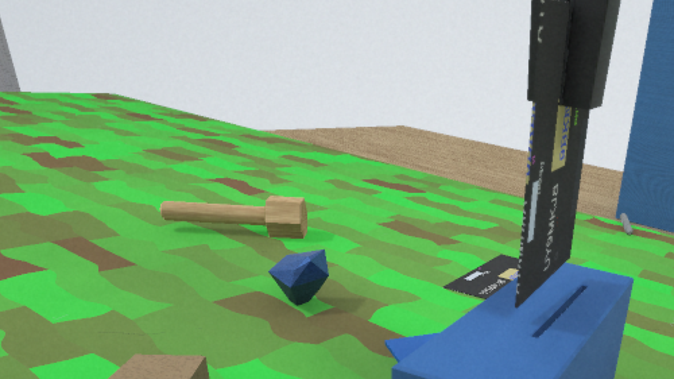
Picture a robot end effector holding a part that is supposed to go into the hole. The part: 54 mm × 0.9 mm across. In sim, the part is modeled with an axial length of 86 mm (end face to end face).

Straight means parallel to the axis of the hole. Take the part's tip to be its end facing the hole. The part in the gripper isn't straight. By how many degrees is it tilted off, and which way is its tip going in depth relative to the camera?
3°, tip away from the camera

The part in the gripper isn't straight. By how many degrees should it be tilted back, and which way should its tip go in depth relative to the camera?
3°, tip toward the camera

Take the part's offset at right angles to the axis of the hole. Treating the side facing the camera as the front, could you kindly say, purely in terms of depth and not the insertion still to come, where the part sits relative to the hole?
Behind it

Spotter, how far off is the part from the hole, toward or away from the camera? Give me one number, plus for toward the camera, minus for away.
-9 mm

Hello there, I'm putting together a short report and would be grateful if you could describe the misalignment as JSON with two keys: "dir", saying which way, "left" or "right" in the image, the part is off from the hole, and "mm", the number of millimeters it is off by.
{"dir": "left", "mm": 7}

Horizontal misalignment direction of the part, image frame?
left

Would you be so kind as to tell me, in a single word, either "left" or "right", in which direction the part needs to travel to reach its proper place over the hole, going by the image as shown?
right
